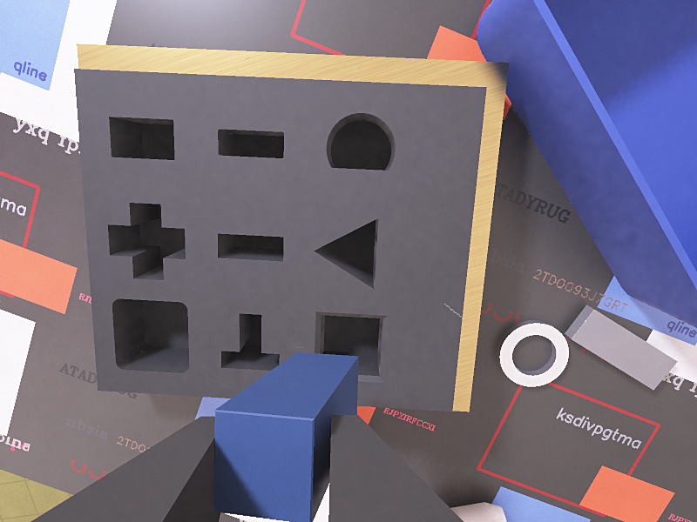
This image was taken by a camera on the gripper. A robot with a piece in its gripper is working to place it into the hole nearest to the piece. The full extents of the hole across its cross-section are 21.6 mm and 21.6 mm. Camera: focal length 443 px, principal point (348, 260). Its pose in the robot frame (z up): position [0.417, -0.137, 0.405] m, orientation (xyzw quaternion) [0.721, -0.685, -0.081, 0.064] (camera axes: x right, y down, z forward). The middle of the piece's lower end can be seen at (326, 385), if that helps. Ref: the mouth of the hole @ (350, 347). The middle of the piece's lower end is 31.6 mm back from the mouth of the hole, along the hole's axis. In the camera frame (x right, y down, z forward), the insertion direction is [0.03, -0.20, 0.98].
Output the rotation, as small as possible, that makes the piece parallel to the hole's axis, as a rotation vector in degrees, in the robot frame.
[9, -11, 0]

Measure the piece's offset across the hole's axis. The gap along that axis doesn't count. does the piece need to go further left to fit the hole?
no

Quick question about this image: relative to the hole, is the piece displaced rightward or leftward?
It's displaced leftward.

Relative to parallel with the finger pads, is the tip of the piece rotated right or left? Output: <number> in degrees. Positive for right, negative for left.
11

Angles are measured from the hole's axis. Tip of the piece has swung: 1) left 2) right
2

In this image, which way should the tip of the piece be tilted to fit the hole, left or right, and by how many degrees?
Left, 9 degrees

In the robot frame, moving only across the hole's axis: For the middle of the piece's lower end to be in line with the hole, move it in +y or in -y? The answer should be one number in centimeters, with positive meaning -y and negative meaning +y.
0.58

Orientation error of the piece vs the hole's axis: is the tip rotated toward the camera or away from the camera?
away

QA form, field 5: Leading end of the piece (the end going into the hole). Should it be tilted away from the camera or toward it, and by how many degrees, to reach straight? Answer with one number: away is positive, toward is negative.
-11°

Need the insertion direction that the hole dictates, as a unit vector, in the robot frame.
[0.00, 0.00, -1.00]

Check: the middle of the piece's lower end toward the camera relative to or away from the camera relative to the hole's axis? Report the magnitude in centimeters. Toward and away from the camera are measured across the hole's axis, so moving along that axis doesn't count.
0.15 cm toward

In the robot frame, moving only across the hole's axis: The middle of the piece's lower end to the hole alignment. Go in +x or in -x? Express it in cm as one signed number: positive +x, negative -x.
-0.18

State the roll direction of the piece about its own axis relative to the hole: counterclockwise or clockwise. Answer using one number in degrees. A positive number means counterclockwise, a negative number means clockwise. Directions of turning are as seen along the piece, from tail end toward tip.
2

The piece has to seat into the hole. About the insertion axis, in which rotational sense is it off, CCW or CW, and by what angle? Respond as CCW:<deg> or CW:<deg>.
CCW:2
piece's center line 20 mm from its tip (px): (308, 408)
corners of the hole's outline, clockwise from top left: (320, 316), (383, 320), (379, 378), (318, 374)
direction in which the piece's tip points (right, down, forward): [0.17, 0.00, 0.99]
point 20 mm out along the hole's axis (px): (348, 373)
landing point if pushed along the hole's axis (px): (333, 342)
